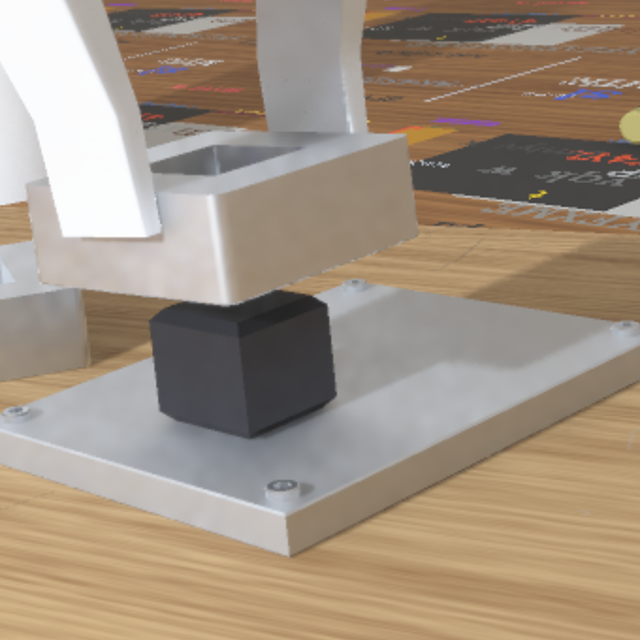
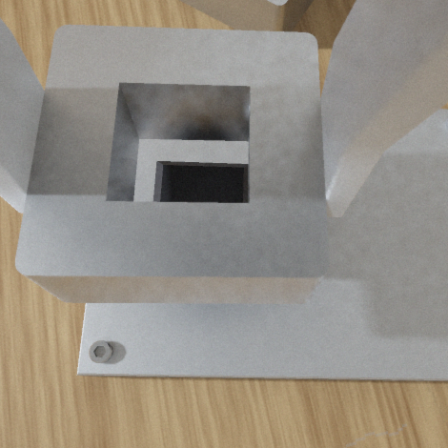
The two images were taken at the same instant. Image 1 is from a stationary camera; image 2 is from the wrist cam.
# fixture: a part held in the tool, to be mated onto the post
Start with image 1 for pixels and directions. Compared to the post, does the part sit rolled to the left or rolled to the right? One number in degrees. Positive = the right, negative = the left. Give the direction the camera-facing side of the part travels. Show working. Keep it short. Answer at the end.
Across its lower end, its midline runs from (126, 294) to (319, 227)
Matched to the post, that would run from (124, 294) to (320, 227)
So it's rolled about 1° to the right
Final answer: 1
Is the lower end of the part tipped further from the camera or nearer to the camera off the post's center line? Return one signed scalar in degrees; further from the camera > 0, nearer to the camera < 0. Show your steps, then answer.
Lower end at (227, 259)
10 mm back along its center line: (220, 204)
If it were straight, that would be at (221, 204)
The difference has a component of 0.4 px further from the camera
At about 1.24 px/mm, that's 0.4 / 1.24 = 0.3 mm
Its upper end leans asin(0.3 / 10) = 2° that way, so its lower end points nearer to the camera
Final answer: -2
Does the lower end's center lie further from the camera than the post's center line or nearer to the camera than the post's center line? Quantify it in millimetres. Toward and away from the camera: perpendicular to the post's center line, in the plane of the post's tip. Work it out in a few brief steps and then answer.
Image 1: lower end at (227, 259), post at (236, 301)
Image 2: lower end at (191, 188), post at (201, 203)
Let g be the gap along the axis, d the offset away from image 1's camera, and s the offset to the right in image 1
s ≈ -0.8 mm
In image 1 it looks 7.5 mm out along the axis: 0.96 g + 0.27 d = 7.5
In image 2 it looks -1.4 mm across the axis (right is positive): 0.84 d + 0.54 s = -1.4
Solving: g = 8.1 mm, d = -1.2 mm
Final answer: 1.2 mm nearer
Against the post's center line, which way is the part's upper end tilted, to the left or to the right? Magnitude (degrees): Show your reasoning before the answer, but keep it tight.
Lower end at (227, 259)
10 mm back along its center line: (220, 204)
If it were straight, that would be at (221, 204)
The difference has a component of 1.5 px to the left
At about 5.68 px/mm, that's 1.5 / 5.68 = 0.3 mm
Its upper end leans asin(0.3 / 10) = 2° that way, so its lower end points to the right
Final answer: 2° left
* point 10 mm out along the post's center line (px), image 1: (230, 247)
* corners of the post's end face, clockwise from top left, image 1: (163, 308), (236, 282), (310, 294), (237, 322)
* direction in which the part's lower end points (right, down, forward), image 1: [0.14, 0.98, 0.12]
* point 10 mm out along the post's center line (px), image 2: (197, 184)
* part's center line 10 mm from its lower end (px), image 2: (186, 164)
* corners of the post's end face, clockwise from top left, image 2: (163, 164), (243, 167), (241, 243), (156, 241)
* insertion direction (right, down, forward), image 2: [-0.05, 0.29, 0.96]
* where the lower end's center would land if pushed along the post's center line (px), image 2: (195, 204)
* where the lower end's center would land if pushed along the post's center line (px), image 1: (232, 303)
